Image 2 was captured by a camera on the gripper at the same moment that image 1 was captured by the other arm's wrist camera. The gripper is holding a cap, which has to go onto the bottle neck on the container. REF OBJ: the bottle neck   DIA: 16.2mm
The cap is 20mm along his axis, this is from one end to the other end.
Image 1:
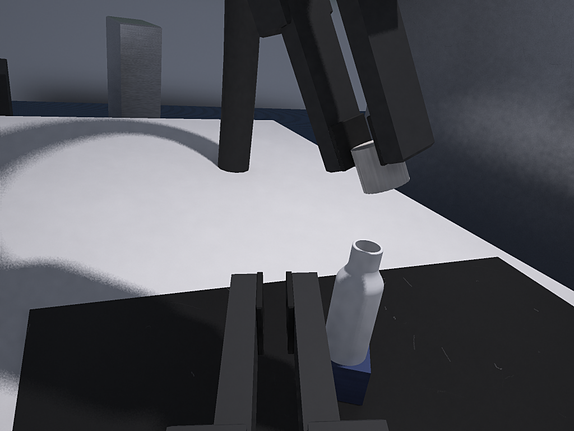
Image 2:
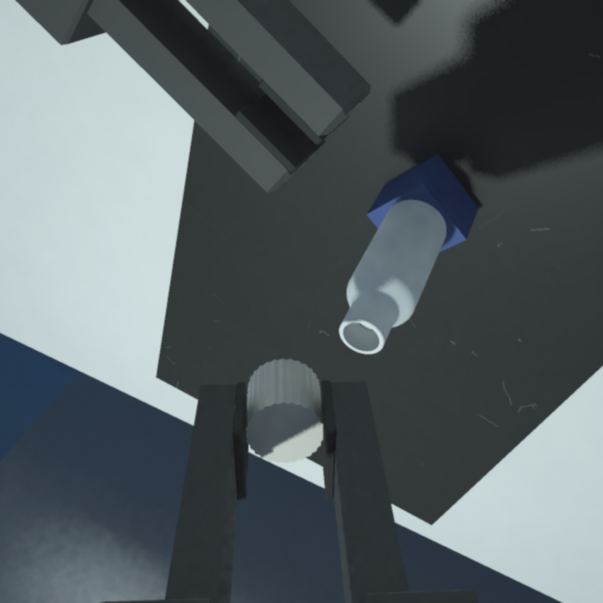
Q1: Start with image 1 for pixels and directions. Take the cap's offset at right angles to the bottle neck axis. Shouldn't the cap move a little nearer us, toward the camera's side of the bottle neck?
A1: No

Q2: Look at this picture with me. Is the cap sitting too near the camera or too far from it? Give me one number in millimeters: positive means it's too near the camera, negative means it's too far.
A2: +16.1 mm

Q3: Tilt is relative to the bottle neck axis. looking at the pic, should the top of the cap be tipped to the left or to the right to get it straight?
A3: right

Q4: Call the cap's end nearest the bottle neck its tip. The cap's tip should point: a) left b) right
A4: a

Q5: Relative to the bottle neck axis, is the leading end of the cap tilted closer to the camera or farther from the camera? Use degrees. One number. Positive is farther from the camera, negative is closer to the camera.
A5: -3

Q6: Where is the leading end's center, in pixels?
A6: (386, 185)

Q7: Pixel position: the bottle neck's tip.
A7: (368, 246)

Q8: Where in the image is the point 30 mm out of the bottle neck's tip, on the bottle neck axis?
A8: (380, 192)

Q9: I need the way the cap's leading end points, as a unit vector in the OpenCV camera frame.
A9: [0.33, 0.92, 0.22]

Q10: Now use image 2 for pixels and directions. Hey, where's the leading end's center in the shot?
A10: (283, 388)

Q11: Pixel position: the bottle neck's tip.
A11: (361, 337)

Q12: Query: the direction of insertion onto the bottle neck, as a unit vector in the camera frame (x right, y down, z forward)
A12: [0.39, -0.63, 0.67]

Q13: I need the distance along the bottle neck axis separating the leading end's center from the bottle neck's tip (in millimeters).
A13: 39.2

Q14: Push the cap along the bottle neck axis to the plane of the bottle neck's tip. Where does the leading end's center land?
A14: (331, 303)

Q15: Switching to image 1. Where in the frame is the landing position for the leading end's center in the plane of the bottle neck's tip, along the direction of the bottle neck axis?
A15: (368, 261)
